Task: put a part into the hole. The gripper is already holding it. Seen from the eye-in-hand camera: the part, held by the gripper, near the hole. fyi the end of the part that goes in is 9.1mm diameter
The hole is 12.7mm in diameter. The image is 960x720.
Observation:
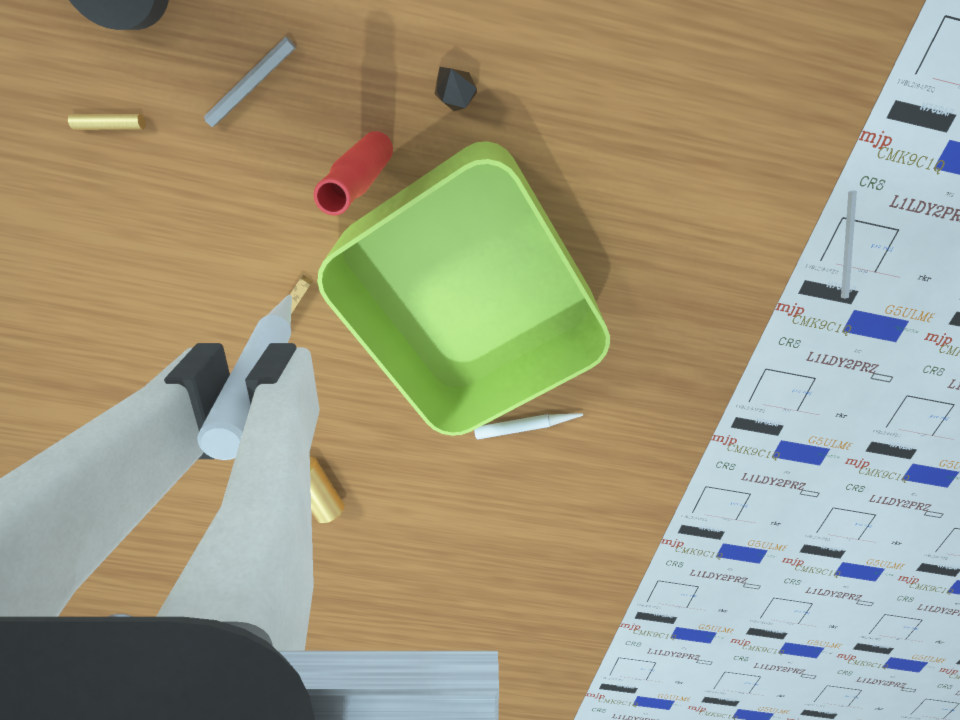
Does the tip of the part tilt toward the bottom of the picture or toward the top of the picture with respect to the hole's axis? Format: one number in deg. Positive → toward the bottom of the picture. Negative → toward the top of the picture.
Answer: 1
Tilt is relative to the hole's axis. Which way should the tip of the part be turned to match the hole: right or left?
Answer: Right
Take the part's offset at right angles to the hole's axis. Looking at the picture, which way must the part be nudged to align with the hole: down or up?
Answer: Up
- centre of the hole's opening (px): (331, 197)
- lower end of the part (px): (289, 297)
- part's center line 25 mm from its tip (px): (275, 327)
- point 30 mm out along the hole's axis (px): (314, 215)
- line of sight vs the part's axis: 24°
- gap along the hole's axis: 71 mm
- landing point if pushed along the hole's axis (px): (334, 235)
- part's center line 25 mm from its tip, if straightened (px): (266, 329)
